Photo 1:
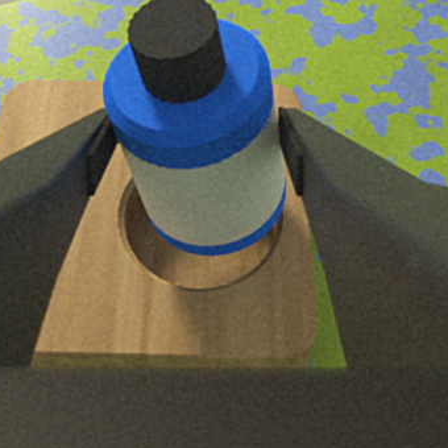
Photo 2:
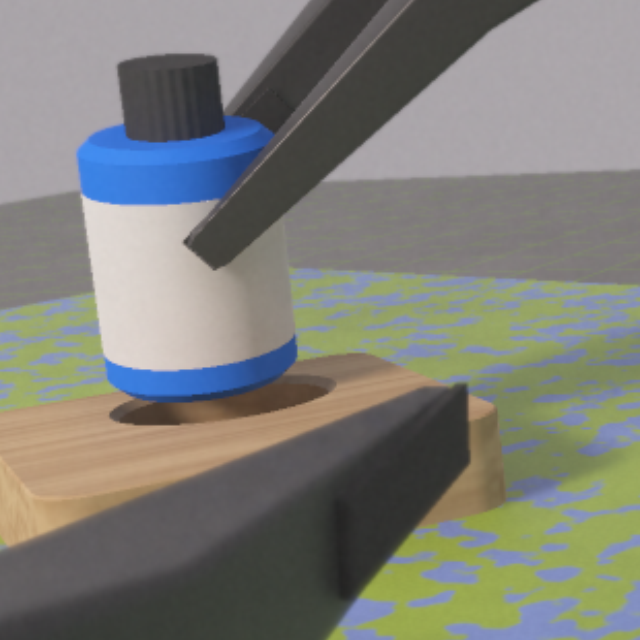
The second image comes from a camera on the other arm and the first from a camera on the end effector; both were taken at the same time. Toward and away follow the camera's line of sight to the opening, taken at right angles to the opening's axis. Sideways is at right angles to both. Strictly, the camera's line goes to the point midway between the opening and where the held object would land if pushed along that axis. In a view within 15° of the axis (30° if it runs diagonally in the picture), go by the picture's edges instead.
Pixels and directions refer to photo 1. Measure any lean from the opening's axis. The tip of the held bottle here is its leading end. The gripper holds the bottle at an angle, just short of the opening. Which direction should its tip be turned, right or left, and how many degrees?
Left, 8 degrees
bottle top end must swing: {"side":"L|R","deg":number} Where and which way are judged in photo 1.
{"side":"R","deg":8}
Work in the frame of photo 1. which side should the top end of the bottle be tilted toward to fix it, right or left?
right
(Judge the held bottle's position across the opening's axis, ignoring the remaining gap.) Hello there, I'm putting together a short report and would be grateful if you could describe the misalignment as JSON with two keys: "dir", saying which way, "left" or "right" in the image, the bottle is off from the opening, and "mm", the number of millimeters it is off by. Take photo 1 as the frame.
{"dir": "right", "mm": 4}
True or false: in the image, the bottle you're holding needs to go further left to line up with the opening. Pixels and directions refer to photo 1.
True
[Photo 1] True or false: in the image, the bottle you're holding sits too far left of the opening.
False
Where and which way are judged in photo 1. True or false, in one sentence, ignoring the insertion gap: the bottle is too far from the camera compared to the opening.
True, it is too far from the camera.
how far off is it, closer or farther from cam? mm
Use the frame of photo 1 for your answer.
farther, 2 mm
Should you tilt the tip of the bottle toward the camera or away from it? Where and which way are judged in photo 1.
away
